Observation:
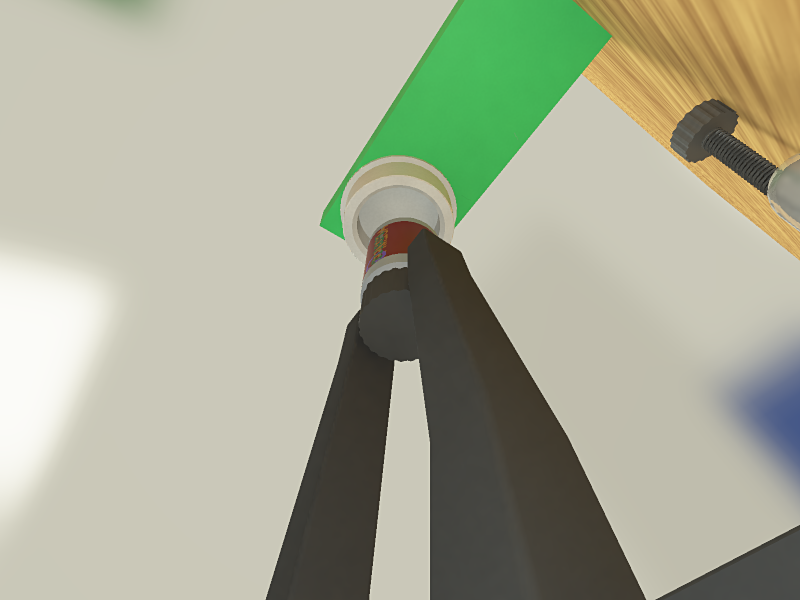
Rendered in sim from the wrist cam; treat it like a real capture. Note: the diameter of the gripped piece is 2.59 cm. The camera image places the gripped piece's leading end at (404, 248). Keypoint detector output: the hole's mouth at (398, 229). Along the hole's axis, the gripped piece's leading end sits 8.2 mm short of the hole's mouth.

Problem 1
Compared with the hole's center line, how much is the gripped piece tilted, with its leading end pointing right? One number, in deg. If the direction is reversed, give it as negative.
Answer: +1.2
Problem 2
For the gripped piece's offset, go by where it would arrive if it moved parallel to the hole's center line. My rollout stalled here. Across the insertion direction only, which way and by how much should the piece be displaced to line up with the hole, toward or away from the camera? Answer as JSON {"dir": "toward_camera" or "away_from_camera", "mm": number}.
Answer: {"dir": "toward_camera", "mm": 4}
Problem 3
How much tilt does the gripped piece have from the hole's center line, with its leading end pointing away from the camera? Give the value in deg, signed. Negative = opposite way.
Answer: +2.5
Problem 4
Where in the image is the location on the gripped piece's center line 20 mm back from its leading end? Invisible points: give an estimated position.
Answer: (404, 277)
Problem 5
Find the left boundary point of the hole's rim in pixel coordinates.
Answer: (356, 229)
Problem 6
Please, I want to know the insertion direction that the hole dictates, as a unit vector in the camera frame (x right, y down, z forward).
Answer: [0.00, -0.58, 0.81]
